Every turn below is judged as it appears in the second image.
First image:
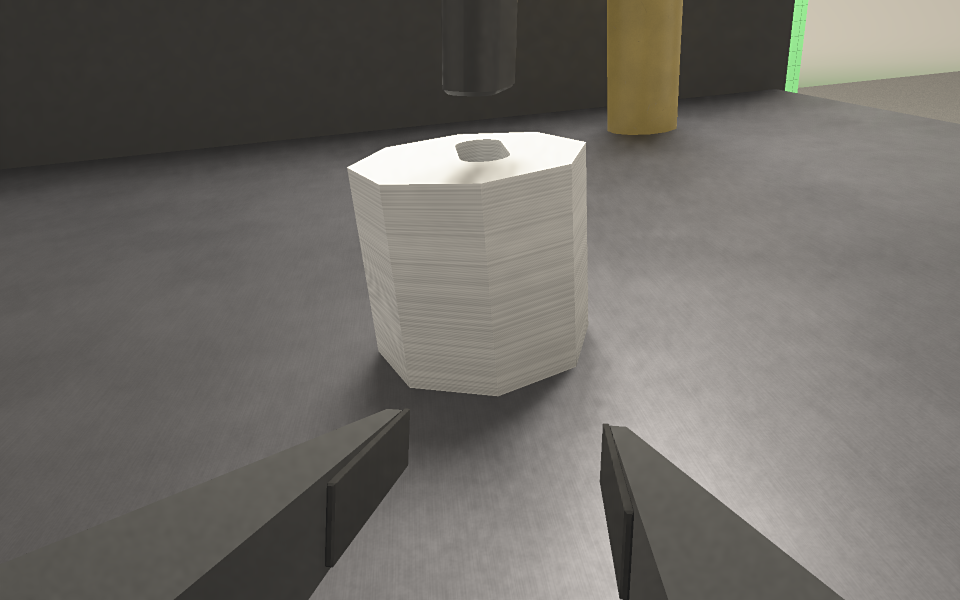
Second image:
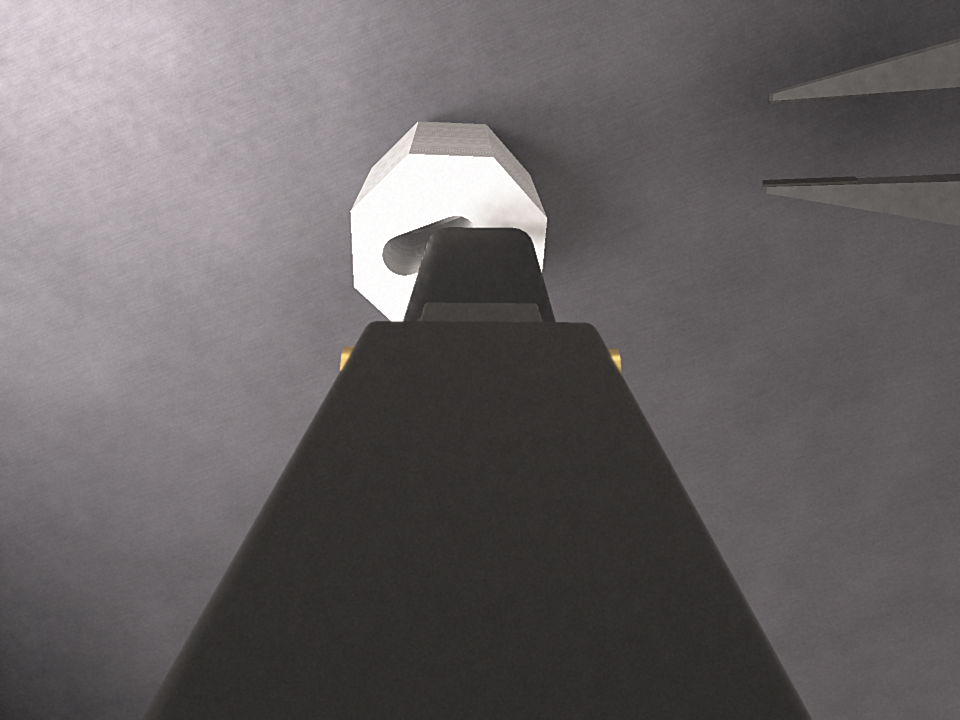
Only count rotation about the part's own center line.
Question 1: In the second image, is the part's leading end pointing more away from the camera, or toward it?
Away
